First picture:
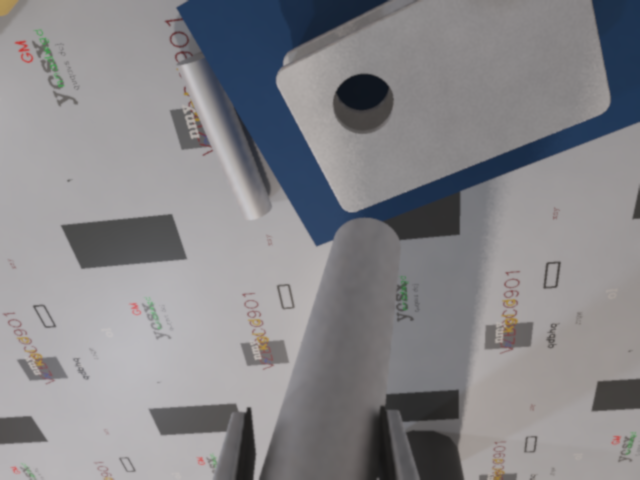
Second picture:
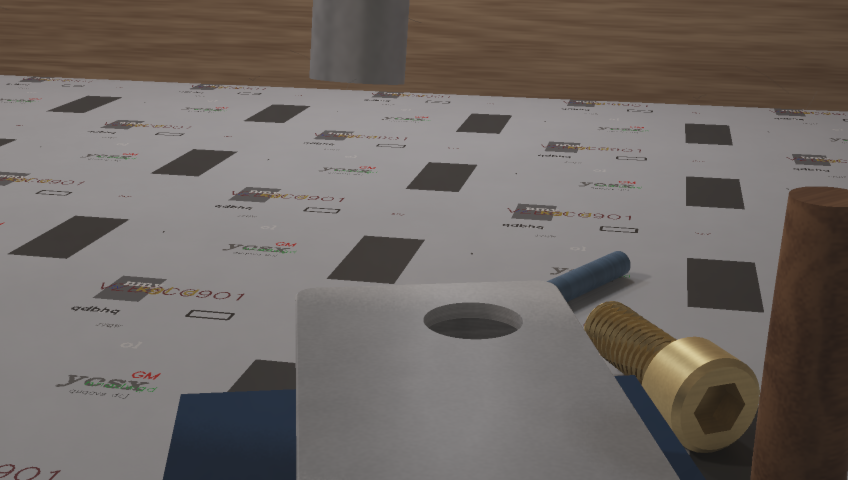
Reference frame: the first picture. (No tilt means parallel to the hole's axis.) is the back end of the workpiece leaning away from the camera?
no
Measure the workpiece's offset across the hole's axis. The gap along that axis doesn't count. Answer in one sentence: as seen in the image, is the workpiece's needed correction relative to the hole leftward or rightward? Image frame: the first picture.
Its needed correction is rightward.
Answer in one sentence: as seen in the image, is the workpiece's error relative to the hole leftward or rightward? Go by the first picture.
Its error is leftward.
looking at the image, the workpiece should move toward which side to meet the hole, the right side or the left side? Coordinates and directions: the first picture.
the right side
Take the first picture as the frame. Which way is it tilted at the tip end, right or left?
right
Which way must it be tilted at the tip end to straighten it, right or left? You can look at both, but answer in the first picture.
left
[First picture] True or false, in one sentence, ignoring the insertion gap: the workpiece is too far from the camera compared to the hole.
True, it is too far from the camera.
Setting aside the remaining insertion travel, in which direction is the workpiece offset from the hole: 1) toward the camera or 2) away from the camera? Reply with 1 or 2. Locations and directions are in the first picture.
2
